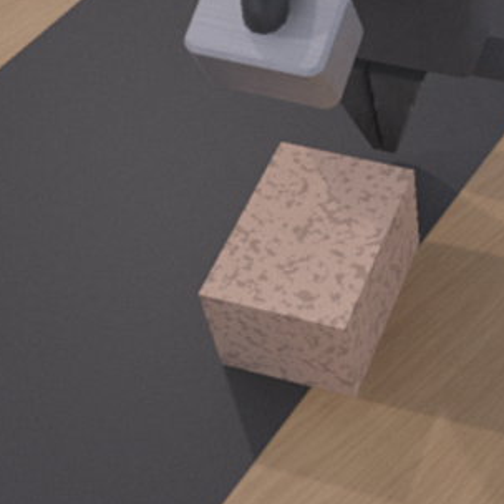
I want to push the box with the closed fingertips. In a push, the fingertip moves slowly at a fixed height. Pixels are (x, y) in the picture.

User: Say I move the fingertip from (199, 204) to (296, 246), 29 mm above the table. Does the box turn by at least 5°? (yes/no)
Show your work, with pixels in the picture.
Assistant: In the picture, it goes mostly right.
The center of mass is at (317, 267). Projected to the push's height, it's at (315, 254).
The push's line passes through the center of mass.
Pushing right, through the center of mass, slides it with almost no turn.
Answer: no
